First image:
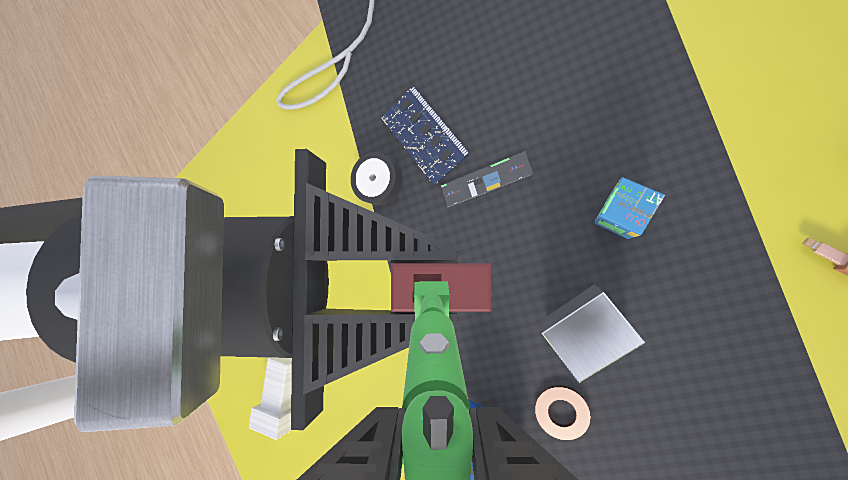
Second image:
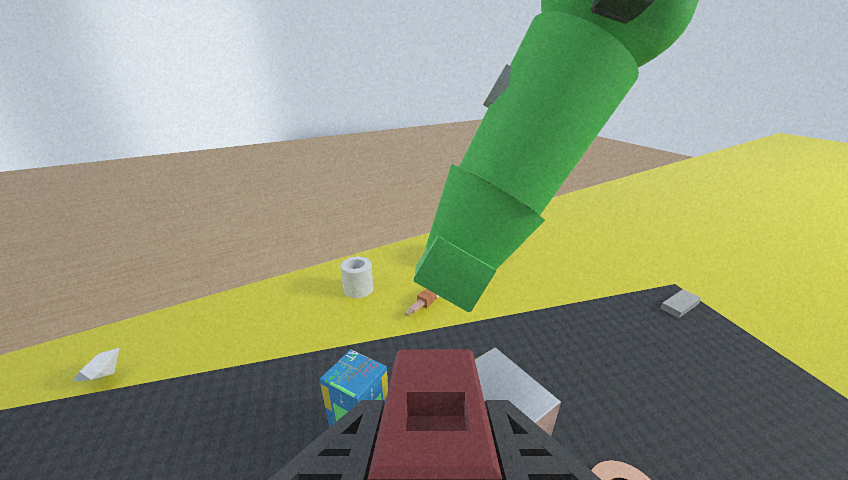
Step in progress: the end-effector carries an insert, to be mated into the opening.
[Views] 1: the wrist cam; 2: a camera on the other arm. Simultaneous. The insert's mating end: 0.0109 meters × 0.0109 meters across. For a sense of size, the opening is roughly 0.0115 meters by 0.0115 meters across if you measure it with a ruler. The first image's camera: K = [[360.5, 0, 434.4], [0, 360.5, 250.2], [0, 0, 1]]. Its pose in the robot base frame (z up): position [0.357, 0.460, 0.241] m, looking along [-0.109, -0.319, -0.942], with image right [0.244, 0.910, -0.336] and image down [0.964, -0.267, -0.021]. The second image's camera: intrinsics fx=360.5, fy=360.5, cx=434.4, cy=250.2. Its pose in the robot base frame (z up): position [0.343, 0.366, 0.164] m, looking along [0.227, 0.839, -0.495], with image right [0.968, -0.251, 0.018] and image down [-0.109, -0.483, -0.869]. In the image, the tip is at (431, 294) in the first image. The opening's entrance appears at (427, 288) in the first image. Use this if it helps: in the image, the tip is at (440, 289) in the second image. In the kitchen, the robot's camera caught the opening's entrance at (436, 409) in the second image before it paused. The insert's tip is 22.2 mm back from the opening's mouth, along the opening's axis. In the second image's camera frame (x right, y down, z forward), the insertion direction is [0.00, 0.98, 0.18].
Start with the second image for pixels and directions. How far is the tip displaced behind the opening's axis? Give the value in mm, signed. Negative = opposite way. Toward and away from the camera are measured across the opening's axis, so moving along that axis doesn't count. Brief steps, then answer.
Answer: Tip at (440, 289), opening at (436, 409)
Gap along the axis ≈ 22.2 mm
Pushed straight in, it lands at (439, 403)
Its miss has a component of 6.4 px away from the viewer
Scale that way ≈ 3.26 px/mm
Offset = 6.4 / 3.26 = 2.0 mm
Final answer: 2.0
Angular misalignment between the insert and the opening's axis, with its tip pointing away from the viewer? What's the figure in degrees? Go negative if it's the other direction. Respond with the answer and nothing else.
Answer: -3
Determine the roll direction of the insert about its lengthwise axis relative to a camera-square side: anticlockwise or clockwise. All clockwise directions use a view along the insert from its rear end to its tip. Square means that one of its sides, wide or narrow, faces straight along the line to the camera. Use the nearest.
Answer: Anticlockwise
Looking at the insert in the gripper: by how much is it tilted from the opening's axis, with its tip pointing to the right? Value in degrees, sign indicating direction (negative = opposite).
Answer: -30
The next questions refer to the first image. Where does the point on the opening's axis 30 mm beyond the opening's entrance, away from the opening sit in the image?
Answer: (424, 294)
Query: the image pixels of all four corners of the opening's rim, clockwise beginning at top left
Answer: (412, 273), (441, 273), (441, 302), (412, 302)
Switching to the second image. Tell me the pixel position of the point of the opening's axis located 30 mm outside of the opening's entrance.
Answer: (436, 247)
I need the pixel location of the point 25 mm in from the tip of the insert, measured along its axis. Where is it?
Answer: (515, 164)
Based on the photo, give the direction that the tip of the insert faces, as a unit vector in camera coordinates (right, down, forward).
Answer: [-0.51, 0.85, 0.12]
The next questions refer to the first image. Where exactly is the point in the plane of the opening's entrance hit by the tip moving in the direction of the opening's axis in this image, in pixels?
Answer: (432, 290)
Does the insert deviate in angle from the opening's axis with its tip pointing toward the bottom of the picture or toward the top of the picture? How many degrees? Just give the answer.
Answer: 30° up
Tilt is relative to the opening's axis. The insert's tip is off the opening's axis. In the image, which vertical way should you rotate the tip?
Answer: Down
